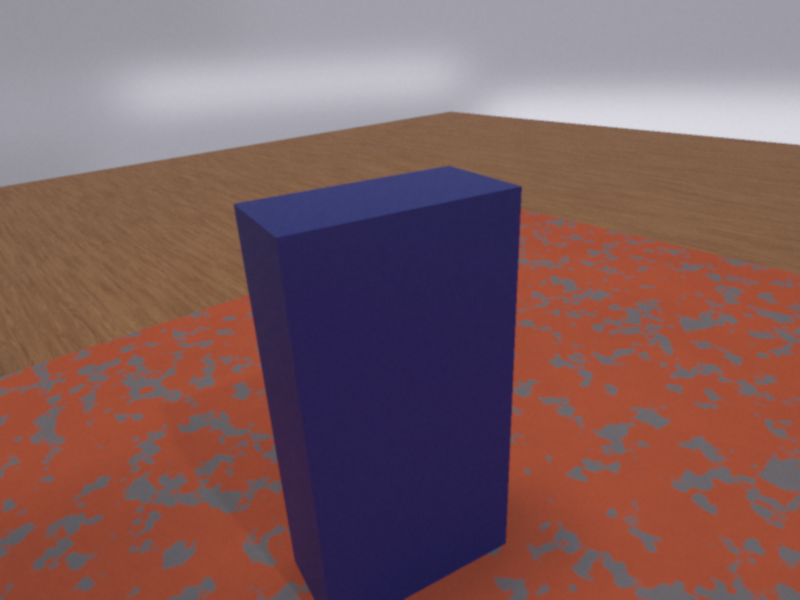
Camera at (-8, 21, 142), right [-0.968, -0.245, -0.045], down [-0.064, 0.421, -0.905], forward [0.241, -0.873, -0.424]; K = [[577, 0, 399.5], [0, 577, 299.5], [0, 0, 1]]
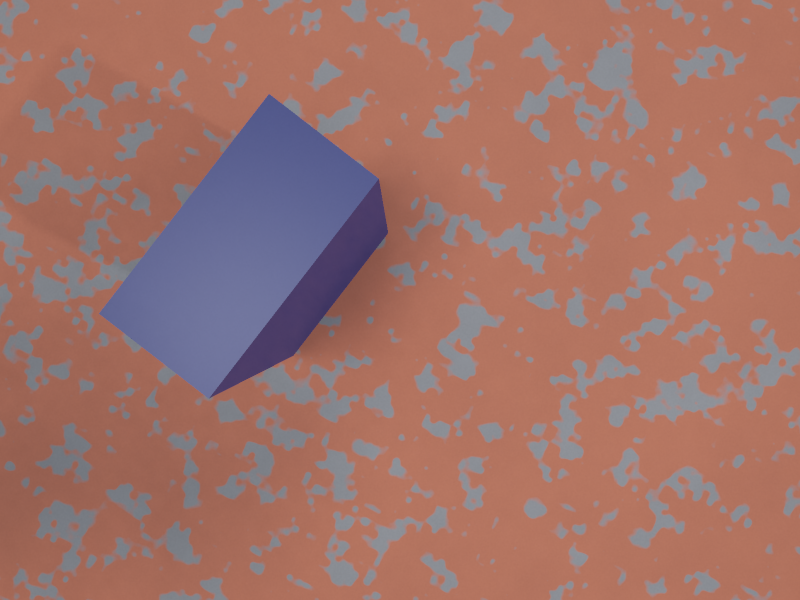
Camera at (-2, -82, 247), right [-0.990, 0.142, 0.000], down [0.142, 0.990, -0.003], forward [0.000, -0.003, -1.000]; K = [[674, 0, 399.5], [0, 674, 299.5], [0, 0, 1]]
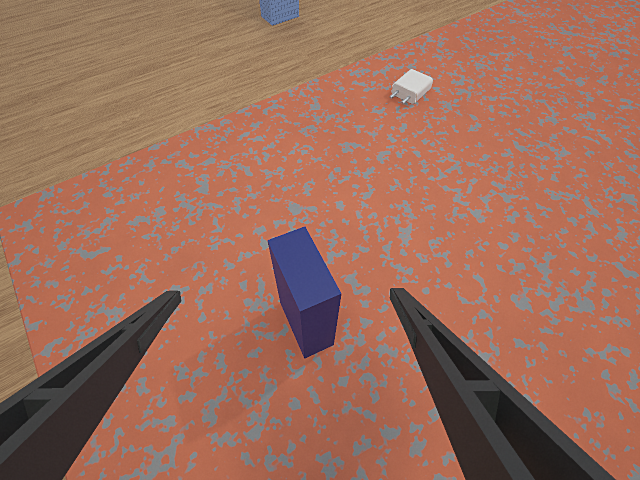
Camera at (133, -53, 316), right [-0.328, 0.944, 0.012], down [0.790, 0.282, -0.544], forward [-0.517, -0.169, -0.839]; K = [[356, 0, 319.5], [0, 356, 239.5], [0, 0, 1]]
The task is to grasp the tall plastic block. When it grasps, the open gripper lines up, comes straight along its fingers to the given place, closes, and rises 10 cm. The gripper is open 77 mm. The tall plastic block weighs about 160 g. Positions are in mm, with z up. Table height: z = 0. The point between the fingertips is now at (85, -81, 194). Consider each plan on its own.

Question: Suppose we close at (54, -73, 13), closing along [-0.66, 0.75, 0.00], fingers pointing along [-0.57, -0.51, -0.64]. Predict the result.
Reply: The fingers miss it, and close on air.

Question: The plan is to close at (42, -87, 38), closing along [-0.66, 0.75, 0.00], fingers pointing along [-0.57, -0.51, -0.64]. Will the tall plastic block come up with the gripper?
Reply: Yes

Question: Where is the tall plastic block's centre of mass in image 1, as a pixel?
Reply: (391, 401)
